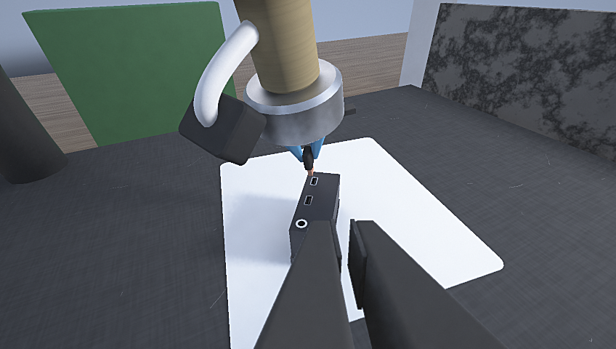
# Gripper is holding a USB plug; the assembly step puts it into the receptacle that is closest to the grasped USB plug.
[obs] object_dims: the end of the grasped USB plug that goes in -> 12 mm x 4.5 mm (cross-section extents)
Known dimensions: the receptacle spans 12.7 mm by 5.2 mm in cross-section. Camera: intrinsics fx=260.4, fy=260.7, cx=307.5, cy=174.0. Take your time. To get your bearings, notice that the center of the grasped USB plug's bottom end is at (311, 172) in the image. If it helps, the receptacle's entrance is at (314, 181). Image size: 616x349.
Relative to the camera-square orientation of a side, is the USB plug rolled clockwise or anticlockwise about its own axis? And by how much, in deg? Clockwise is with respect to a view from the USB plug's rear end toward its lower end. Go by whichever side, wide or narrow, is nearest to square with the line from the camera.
Can't tell exactly from this view: somewhere between 31° clockwise and 5° anticlockwise. A closer look or another angle would help.
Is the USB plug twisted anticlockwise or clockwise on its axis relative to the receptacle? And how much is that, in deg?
Unclear from this view: somewhere between 29° clockwise and 7° anticlockwise. A closer look or another angle would help.
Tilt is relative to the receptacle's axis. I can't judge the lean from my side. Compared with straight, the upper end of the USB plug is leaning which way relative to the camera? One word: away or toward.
toward
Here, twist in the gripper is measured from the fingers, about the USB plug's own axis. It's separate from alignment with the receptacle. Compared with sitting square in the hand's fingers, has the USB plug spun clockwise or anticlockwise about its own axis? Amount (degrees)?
Can't tell exactly from this view: somewhere between 30° clockwise and 6° anticlockwise. I'd look again from closer, or from another side.
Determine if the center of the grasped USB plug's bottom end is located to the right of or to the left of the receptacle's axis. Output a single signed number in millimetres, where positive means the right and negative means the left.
-2.8
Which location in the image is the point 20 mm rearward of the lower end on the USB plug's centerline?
(308, 159)
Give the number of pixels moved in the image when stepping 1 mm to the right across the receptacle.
0.9
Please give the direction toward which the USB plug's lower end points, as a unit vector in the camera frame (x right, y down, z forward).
[0.16, 0.65, 0.74]
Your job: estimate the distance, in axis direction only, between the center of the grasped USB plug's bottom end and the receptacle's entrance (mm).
12.2 mm
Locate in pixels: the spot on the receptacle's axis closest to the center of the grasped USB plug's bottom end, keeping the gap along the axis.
(313, 172)
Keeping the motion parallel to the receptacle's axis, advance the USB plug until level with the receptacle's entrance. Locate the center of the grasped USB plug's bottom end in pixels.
(311, 180)
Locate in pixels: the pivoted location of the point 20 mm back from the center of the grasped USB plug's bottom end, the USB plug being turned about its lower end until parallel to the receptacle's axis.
(311, 156)
